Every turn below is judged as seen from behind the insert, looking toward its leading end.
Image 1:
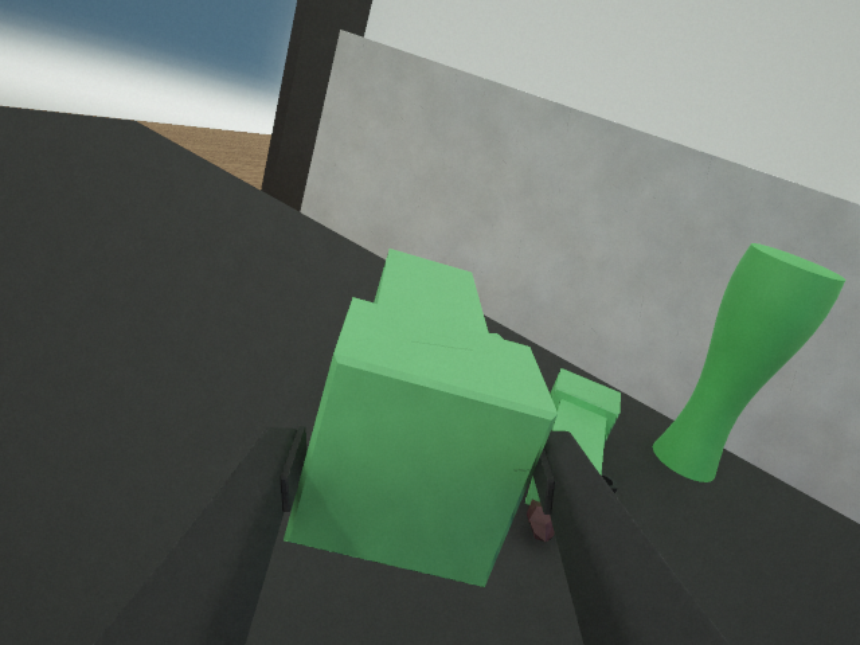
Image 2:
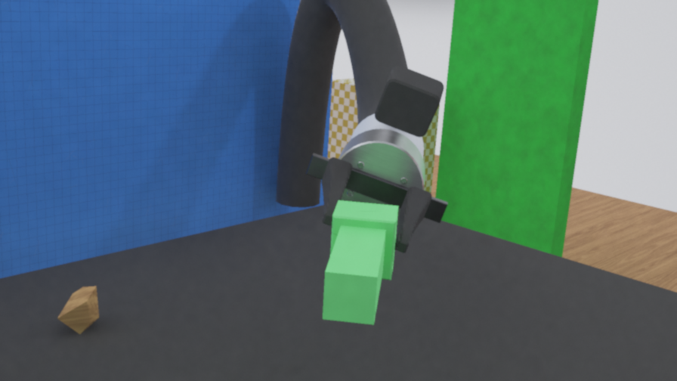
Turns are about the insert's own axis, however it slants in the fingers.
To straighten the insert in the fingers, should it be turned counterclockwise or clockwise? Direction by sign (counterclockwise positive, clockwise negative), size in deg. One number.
16
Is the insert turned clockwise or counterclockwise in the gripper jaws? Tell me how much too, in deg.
clockwise, 16°
